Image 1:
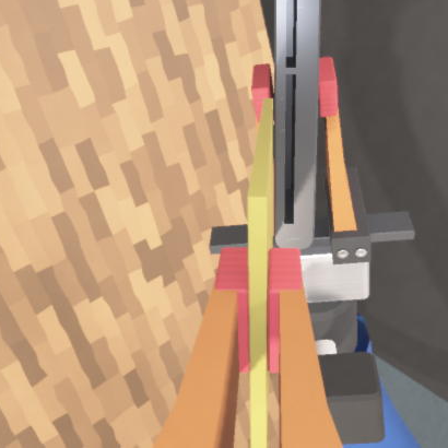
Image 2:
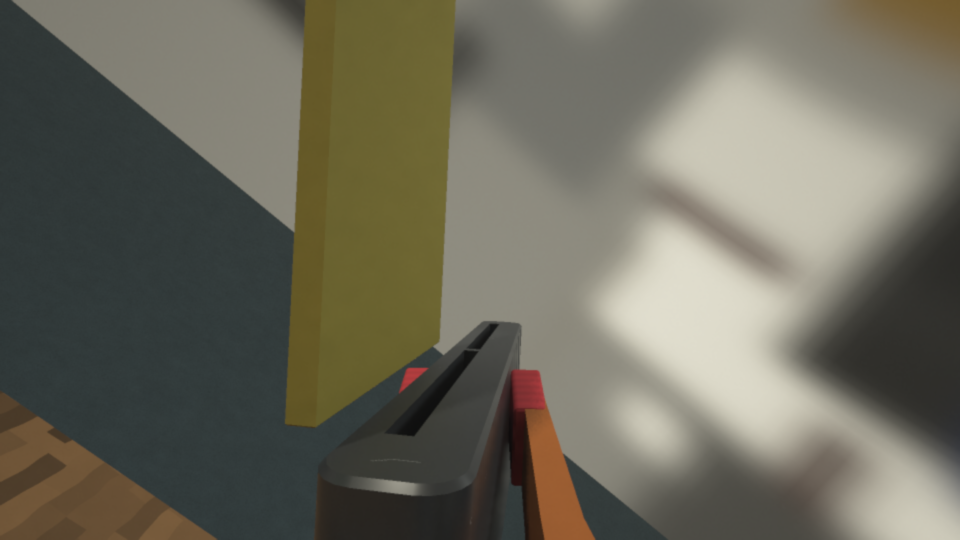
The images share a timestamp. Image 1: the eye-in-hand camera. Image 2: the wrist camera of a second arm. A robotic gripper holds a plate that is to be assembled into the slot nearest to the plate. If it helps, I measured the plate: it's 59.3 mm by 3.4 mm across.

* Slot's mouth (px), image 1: (289, 152)
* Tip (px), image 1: (268, 175)
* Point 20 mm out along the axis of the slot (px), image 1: (291, 169)
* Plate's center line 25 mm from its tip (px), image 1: (266, 200)
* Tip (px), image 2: (391, 368)
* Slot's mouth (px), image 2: (448, 377)
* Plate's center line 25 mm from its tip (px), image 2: (398, 220)
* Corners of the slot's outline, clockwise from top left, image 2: (464, 350), (479, 351), (414, 436), (383, 433)
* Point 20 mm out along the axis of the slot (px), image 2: (454, 270)
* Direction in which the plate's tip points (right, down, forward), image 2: [-0.05, 1.00, 0.00]
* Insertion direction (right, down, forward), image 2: [-0.05, 1.00, 0.00]
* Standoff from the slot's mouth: 2.8 mm
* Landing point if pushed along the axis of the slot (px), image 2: (391, 384)
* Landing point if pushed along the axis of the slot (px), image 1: (268, 172)
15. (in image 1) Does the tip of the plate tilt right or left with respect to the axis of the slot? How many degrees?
0.4° right
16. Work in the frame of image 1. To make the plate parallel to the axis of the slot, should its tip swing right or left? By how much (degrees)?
0.4° left
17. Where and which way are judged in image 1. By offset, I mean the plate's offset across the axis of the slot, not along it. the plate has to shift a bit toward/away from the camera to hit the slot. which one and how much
toward, 8.0 mm
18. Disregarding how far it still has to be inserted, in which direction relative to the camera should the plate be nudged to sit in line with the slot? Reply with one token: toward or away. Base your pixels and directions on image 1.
toward
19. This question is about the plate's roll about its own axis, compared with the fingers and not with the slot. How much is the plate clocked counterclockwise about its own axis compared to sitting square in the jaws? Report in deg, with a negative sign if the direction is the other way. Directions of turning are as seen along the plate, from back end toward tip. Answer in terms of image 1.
0.0
